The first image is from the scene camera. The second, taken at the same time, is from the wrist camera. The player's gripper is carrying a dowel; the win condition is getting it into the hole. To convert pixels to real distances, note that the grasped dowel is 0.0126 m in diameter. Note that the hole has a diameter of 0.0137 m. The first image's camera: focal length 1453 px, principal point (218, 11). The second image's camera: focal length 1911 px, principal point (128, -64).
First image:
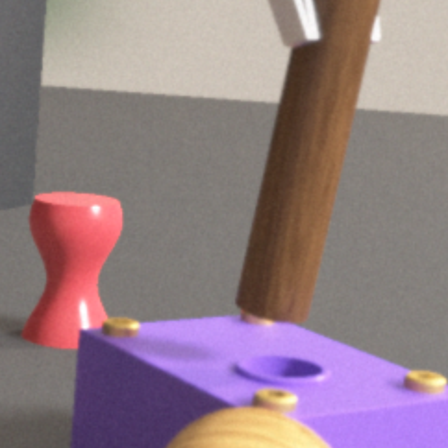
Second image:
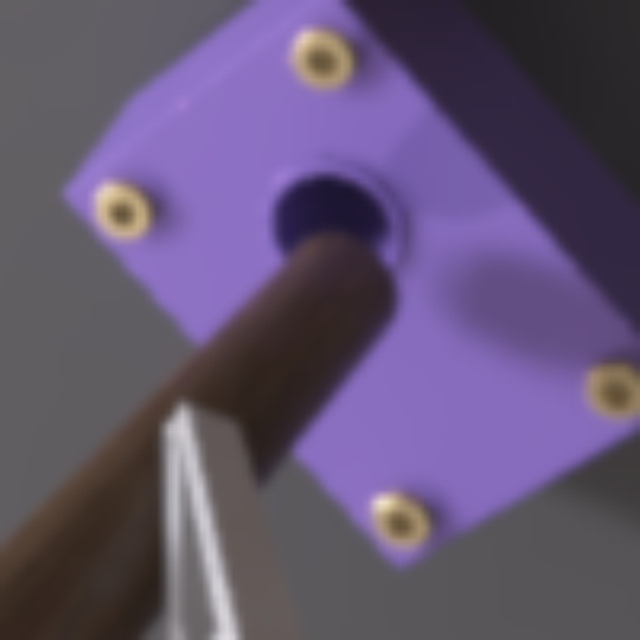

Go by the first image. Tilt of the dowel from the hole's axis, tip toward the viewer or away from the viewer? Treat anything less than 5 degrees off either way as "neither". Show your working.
If it were straight, the dowel would be seen about 78° from end-on
It's seen about 71° from end-on
Its rear end leans 78 - 71 = 7° toward the viewer, so its tip points away from the viewer
=> Away
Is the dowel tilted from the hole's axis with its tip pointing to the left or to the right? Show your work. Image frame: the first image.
Tip at (271, 309)
50 mm back along its center line: (335, 24)
If it were straight, that would be at (292, 15)
The difference has a component of 43.1 px to the right
At about 6.02 px/mm, that's 43.1 / 6.02 = 7.2 mm
Its rear end leans asin(7.2 / 50) = 8° that way, so its tip points to the left
=> Left
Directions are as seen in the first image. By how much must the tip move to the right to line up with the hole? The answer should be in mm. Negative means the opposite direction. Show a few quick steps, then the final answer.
Tip at (271, 309), hole at (282, 366)
Gap along the axis ≈ 9.0 mm
Pushed straight in, it lands at (267, 361)
Its miss has a component of 15.3 px to the left
Scale that way ≈ 5.95 px/mm
Offset = 15.3 / 5.95 = 2.6 mm
=> 2.6
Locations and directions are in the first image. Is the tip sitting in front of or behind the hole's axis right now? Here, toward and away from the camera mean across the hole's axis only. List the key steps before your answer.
The first image: tip at (271, 309), hole at (282, 366)
The second image: tip at (341, 290), hole at (331, 229)
Let g be the gap along the axis, d the offset away from the first image's camera, and s the offset to the right in the first image
s ≈ -2.6 mm
In the first image it looks 9.3 mm out along the axis: 0.97 g + 0.25 d = 9.3
In the second image it looks 5.4 mm out along the axis: 0.49 g + 0.79 d + 0.37 s = 5.4
Solving: g = 8.9 mm, d = 2.5 mm
=> Behind
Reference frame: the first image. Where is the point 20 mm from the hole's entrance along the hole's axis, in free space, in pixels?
(291, 248)
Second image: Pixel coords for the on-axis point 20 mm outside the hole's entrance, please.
(293, 321)
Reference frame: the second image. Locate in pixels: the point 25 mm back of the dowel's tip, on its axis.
(252, 390)
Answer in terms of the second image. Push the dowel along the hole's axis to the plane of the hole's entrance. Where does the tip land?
(356, 250)
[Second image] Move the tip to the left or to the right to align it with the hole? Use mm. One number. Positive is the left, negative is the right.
3.3
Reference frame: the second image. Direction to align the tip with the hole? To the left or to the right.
Left
